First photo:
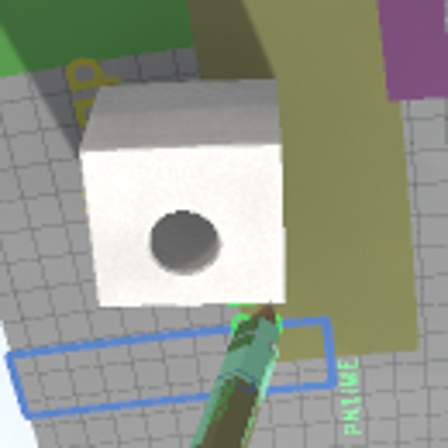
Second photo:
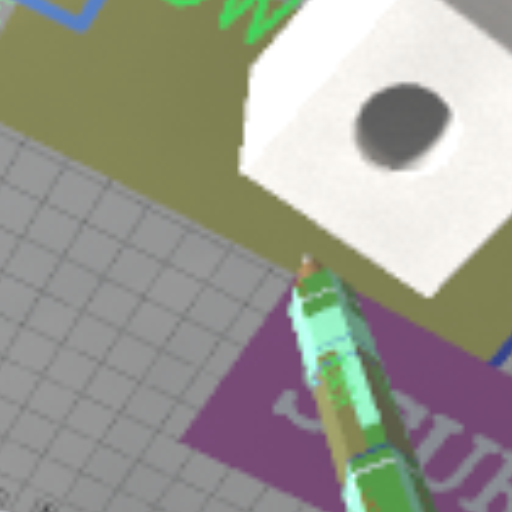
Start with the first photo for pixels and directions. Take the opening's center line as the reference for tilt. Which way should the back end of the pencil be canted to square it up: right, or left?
It should be canted right.
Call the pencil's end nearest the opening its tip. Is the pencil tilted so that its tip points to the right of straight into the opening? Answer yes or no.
yes
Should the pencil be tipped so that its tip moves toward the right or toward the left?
Its tip should move toward the left.
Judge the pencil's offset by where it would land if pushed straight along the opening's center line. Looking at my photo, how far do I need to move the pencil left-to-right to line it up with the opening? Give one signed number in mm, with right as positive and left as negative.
-18.5 mm
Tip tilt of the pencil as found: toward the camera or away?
As found, the tip is tilted 2.0° away from the camera.
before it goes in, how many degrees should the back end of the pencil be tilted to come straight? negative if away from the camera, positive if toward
-2.0°
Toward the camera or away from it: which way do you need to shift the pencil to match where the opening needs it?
Toward
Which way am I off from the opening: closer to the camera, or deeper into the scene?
Deeper into the scene.
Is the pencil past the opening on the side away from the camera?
Yes
